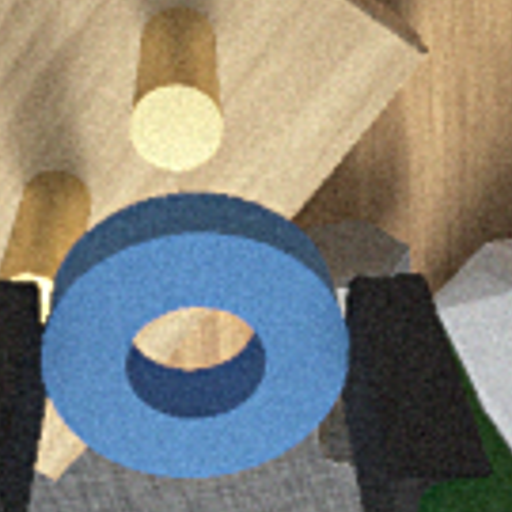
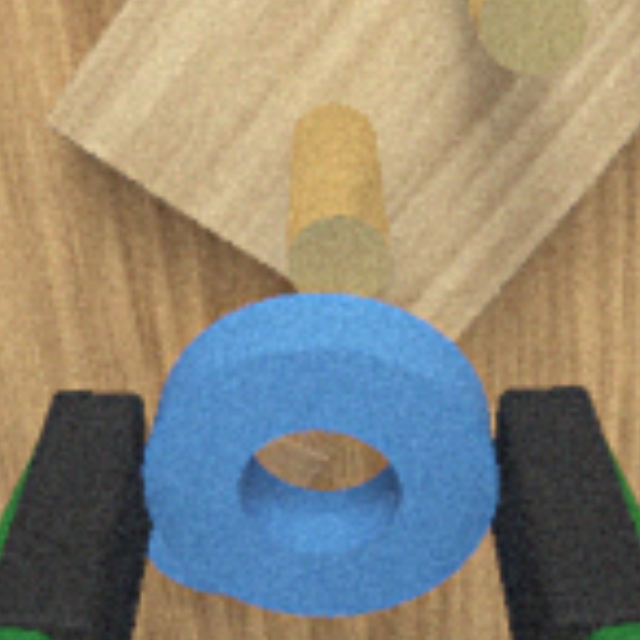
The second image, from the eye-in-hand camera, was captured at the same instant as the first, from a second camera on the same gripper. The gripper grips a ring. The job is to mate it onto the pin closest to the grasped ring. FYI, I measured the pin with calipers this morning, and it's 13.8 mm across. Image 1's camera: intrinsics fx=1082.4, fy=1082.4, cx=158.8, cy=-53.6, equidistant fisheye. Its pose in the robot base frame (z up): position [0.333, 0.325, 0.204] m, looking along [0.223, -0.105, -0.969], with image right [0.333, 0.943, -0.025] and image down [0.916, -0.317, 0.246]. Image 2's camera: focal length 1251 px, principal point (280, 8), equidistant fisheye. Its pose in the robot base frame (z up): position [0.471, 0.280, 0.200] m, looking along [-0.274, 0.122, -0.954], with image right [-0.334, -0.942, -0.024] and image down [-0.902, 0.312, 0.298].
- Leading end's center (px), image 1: (191, 316)
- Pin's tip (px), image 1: (176, 128)
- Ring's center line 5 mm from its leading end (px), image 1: (194, 341)
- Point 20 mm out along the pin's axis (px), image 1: (174, 189)
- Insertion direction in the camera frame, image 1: [0.03, -0.25, 0.97]
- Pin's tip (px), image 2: (338, 262)
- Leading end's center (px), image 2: (323, 432)
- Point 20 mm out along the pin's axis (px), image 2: (341, 344)
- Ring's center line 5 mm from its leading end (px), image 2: (321, 463)
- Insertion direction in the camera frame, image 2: [0.02, -0.30, 0.95]
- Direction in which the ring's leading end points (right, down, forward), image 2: [0.07, -0.30, 0.95]
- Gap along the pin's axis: 44 mm
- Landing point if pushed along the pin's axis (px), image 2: (321, 231)
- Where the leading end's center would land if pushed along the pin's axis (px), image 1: (191, 156)
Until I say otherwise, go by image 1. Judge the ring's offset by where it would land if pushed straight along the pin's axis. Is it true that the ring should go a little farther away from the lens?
No
